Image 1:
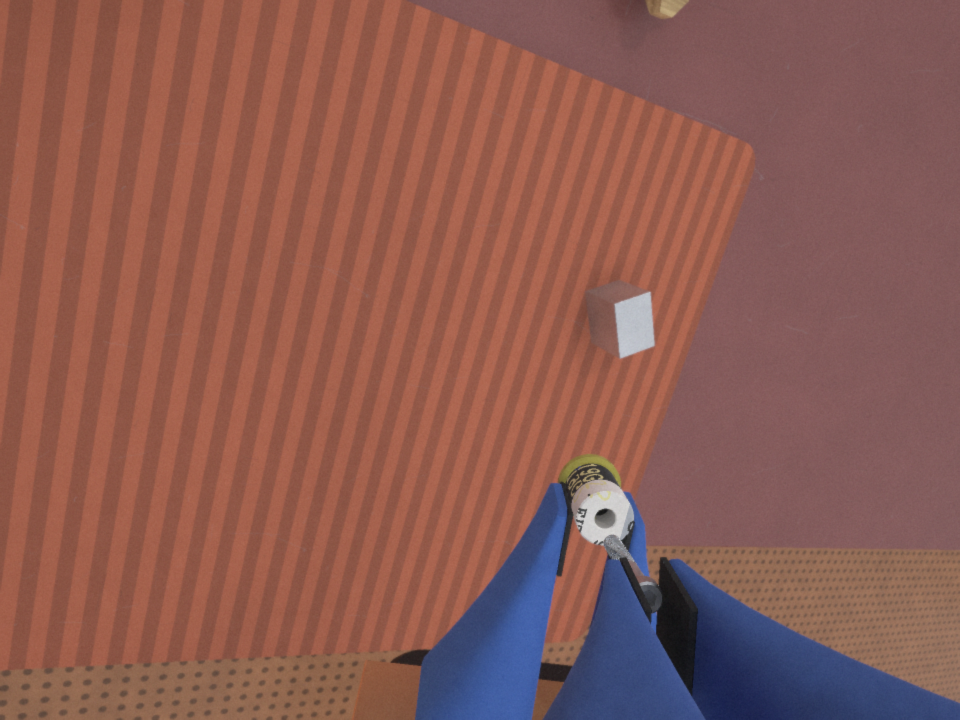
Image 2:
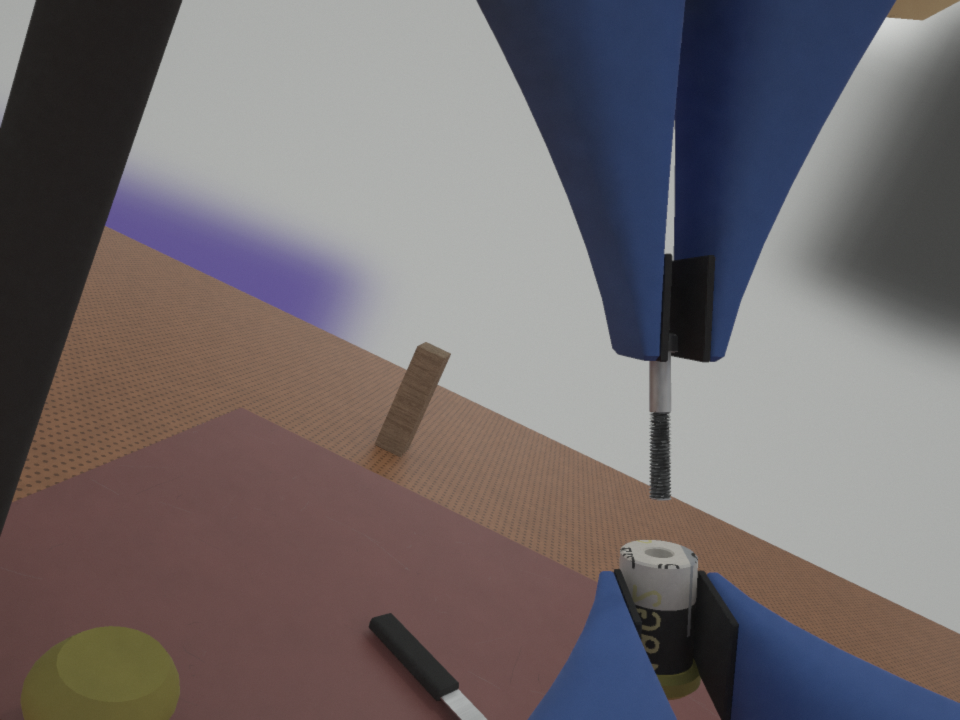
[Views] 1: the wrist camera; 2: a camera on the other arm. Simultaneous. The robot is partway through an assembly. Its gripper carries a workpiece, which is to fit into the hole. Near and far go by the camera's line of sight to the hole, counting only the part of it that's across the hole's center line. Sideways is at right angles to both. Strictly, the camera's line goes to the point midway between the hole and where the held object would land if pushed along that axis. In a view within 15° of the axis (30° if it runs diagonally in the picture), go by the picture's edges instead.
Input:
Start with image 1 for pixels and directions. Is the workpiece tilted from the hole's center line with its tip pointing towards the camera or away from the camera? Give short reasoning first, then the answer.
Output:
If it were straight, the workpiece would be seen about 28° from end-on
It's seen about 23° from end-on
Its tail end leans 28 - 23 = 5° towards the camera, so its tip points away from the camera
=> Away
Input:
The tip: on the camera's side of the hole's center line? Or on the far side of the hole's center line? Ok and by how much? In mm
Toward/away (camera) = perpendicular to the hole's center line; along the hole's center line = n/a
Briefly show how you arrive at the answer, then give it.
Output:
Image 1: tip at (611, 542), hole at (605, 519)
Image 2: tip at (660, 498), hole at (658, 552)
Let g be the gap along the axis, d the offset away from image 1's camera, and s the offset to the right in image 1
s ≈ -1.0 mm
In image 1 it looks 5.2 mm out along the axis: 0.45 g + 0.89 d + 0.01 s = 5.2
In image 2 it looks 9.3 mm out along the axis: 0.94 g - 0.22 d + 0.25 s = 9.3
Solving: g = 10.3 mm, d = 0.6 mm
=> Far side, 0.6 mm
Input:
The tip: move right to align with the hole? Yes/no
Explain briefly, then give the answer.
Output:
Tip at (611, 542), hole at (605, 519)
Gap along the axis ≈ 10.3 mm
Pushed straight in, it lands at (602, 523)
Its miss has a component of 4.0 px left
Scale that way ≈ 4.2 px/mm
Offset = 4.0 / 4.2 = 1.0 mm
=> Yes
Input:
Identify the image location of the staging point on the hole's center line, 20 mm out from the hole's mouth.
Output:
(624, 559)
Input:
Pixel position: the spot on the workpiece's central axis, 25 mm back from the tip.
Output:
(640, 588)
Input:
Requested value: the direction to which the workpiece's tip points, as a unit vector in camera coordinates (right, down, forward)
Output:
[-0.02, -0.07, 1.00]
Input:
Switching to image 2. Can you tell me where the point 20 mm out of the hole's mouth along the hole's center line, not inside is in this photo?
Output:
(663, 444)
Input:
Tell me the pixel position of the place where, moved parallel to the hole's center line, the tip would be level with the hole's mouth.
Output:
(657, 554)
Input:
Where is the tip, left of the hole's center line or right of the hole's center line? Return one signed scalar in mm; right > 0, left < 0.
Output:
-0.1
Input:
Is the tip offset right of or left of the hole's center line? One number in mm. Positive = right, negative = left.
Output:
-0.1
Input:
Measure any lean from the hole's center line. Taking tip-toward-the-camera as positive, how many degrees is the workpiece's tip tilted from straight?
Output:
6 degrees
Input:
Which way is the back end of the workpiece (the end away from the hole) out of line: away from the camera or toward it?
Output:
Away from the camera
